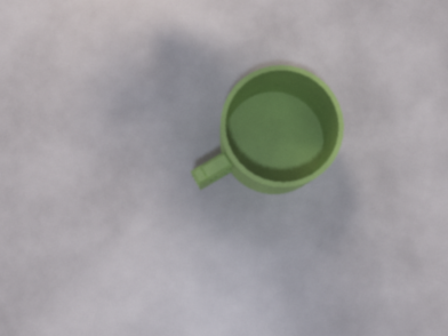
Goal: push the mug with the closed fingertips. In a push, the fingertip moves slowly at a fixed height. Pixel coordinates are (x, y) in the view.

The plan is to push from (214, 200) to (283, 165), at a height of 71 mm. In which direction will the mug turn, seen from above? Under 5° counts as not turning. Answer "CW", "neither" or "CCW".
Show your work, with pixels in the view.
In the view, it goes mostly right.
The center of mass is at (270, 138). Projected to the push's height, it's at (274, 130).
The push's line passes below the center of mass.
Pushing right, below the center of mass, turns it counterclockwise.
Answer: CCW
